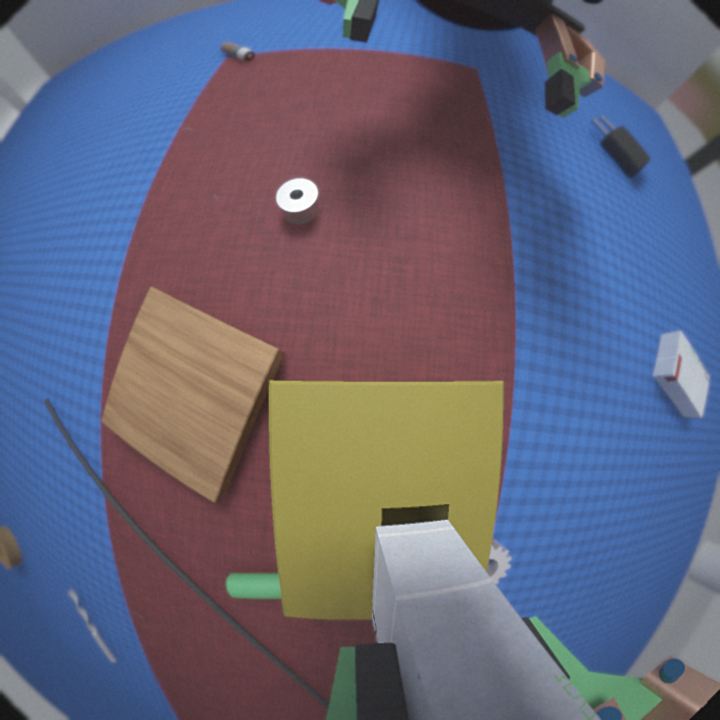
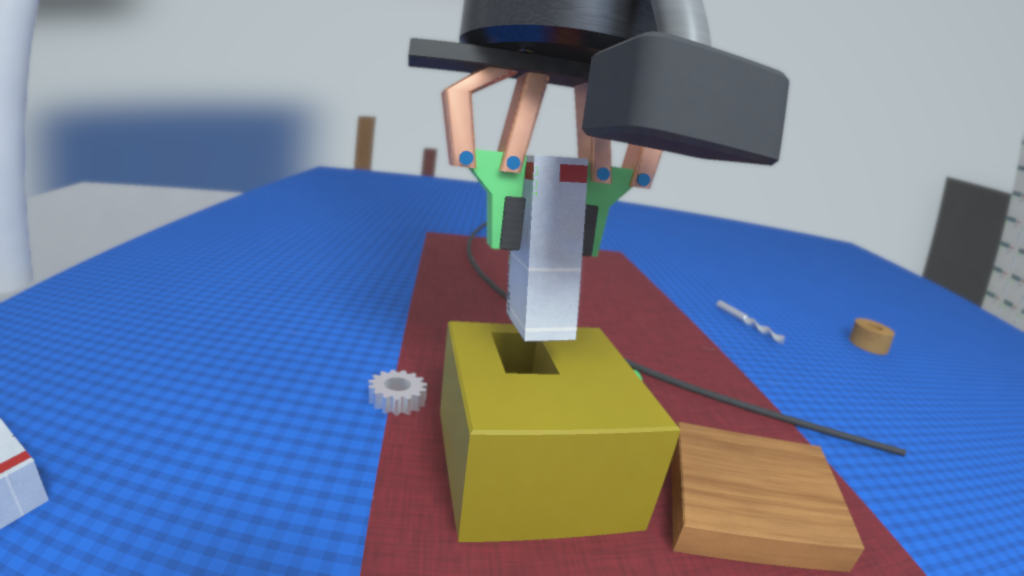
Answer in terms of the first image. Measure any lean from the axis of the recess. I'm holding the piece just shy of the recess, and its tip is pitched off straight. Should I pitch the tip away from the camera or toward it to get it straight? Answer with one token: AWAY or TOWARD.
AWAY
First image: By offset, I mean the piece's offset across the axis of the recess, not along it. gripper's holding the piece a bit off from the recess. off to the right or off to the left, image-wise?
to the left
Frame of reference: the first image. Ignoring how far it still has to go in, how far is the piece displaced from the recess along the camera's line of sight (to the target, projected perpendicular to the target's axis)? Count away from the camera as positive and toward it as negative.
-3.2 mm
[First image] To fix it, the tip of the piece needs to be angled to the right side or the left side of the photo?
It needs to be angled to the right side.
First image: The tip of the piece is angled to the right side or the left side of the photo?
It is angled to the left side.
